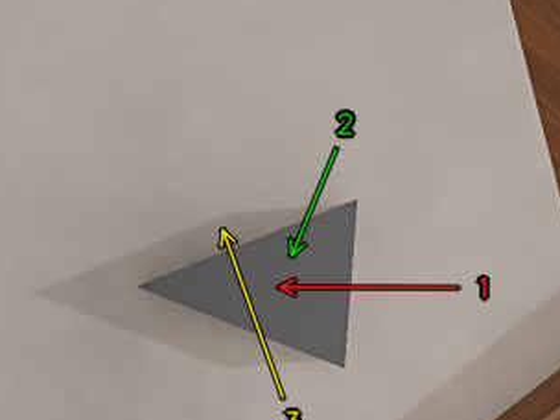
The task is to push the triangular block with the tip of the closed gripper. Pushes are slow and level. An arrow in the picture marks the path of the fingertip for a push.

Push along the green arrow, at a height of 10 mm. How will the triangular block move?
It slides, and turns clockwise by about 20° (seen from above).
